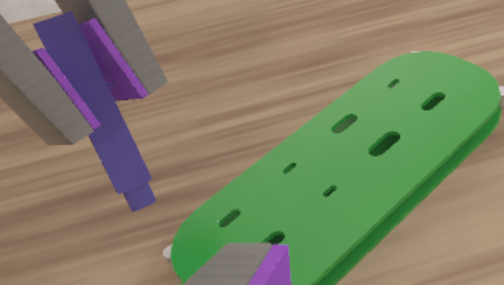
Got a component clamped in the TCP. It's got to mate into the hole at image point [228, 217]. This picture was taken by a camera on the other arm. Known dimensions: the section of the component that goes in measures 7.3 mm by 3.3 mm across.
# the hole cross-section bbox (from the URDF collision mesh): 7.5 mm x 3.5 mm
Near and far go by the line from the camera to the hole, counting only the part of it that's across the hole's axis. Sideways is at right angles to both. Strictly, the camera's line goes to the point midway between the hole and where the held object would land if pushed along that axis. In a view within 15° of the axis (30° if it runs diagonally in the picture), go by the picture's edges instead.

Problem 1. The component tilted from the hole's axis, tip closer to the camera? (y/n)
Yes
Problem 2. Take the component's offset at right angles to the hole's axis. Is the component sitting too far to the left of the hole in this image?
Yes
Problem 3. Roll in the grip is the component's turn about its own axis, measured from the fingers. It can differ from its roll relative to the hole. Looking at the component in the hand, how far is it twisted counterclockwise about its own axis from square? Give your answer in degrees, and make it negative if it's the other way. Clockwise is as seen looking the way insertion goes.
-13
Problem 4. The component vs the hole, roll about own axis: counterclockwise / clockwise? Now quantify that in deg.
16° clockwise
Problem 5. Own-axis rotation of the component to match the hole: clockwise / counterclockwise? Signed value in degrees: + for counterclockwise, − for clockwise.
16
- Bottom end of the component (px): (144, 206)
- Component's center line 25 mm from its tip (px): (105, 127)
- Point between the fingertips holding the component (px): (108, 113)
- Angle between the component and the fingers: 10°
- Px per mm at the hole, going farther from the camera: 2.3
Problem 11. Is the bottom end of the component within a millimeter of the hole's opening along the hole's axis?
No
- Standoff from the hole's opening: 10.3 mm
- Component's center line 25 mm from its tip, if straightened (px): (110, 143)
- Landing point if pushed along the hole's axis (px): (156, 229)
